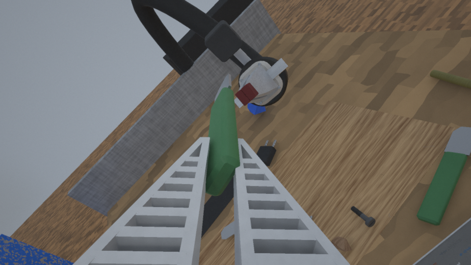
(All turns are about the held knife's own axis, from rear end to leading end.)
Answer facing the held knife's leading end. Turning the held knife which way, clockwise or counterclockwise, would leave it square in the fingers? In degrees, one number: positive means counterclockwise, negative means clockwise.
-25.6
